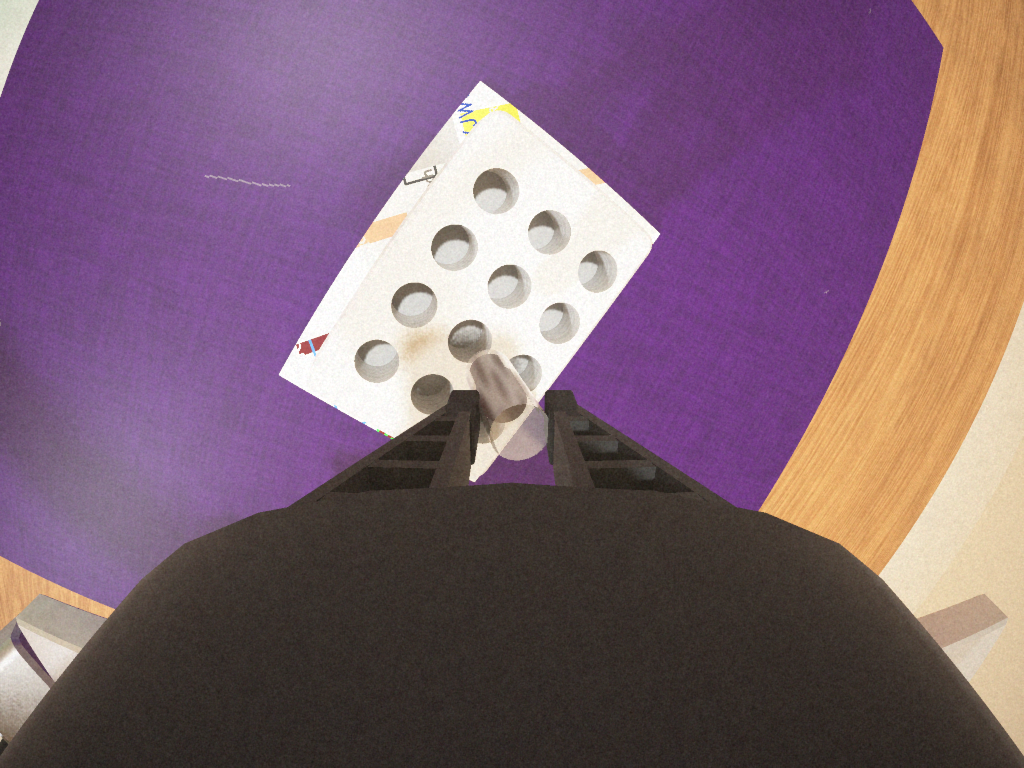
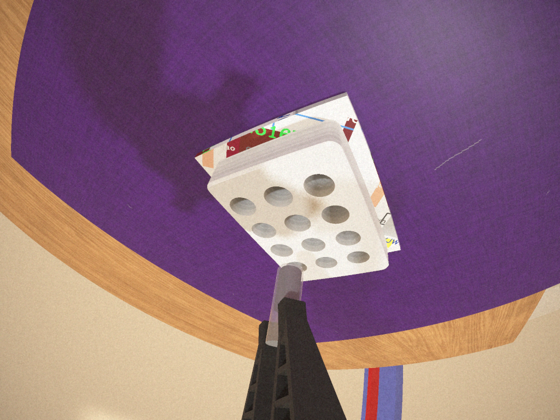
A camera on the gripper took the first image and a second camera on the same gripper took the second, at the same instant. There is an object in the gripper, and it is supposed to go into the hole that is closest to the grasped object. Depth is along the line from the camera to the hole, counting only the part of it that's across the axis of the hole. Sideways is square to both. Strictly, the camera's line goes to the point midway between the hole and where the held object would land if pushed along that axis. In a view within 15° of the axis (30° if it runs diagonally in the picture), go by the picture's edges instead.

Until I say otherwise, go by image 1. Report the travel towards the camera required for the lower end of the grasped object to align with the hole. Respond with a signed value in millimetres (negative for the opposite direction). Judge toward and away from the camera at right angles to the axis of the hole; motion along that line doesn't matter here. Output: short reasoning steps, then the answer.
Image 1: tip at [488, 370], hole at [470, 341]
Image 2: tip at [290, 269], hole at [297, 223]
Let g be the gap along the axis, d the offset away from image 1's camera, and s the offset to the right in image 1
s ≈ 0.1 mm
In image 1 it looks 9.8 mm out along the axis: 0.32 g + 0.95 d = 9.8
In image 2 it looks 23.5 mm out along the axis: 0.79 g + 0.07 d + 0.61 s = 23.5
Solving: g = 29.6 mm, d = 0.3 mm
=> 0.3
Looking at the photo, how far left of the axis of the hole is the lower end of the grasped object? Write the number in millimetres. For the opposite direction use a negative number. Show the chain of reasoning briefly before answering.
Tip at [488, 370], hole at [470, 341]
Gap along the axis ≈ 29.8 mm
Pushed straight in, it lands at [470, 341]
Its miss has a component of 0.1 px right
Scale that way ≈ 2.94 px/mm
Offset = 0.1 / 2.94 = 0.0 mm
=> 0.0
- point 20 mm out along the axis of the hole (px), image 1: [481, 359]
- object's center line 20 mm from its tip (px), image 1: [502, 397]
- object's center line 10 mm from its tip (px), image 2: [288, 286]
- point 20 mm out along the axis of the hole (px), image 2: [293, 252]
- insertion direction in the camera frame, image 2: [0.15, -0.75, 0.65]
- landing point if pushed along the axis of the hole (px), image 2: [297, 223]
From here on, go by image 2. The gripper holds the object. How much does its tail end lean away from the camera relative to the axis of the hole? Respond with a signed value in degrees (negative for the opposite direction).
-1
